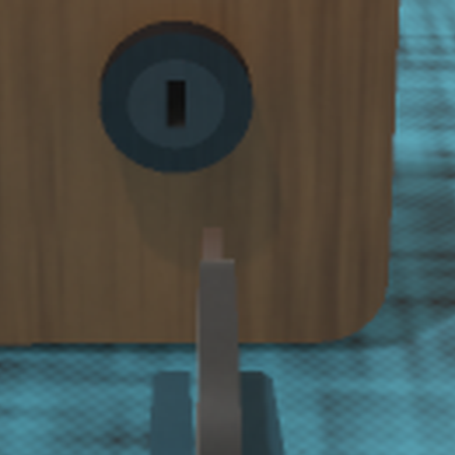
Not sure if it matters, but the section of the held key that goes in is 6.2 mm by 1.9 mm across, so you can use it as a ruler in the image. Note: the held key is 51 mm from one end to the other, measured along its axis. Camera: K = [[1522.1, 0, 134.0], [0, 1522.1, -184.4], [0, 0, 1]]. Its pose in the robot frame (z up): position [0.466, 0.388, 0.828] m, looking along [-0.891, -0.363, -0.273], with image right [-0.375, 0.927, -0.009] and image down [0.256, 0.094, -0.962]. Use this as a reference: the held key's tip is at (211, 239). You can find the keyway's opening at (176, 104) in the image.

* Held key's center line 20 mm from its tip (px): (213, 348)
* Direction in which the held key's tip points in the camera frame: [0.04, -0.22, 0.97]
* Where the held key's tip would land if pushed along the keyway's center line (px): (200, 96)
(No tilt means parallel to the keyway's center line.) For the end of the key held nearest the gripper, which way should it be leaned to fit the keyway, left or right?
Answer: right
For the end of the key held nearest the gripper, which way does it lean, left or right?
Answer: left
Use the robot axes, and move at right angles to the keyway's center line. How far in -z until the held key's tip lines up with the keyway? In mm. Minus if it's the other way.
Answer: +1.1
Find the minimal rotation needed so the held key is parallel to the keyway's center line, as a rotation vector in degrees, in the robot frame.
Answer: [-1, 3, 2]
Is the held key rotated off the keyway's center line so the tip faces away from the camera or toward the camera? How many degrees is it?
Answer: 3° away
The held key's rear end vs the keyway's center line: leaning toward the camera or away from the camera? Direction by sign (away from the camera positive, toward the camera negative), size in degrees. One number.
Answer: -3
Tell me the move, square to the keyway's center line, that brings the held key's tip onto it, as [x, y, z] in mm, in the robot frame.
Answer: [1.1, -2.8, -1.1]
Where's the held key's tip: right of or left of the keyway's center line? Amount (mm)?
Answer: 3.1 mm right
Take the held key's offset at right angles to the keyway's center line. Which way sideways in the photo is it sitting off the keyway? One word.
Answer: right
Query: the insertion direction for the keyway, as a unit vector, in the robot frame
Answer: [-0.93, -0.37, 0.00]
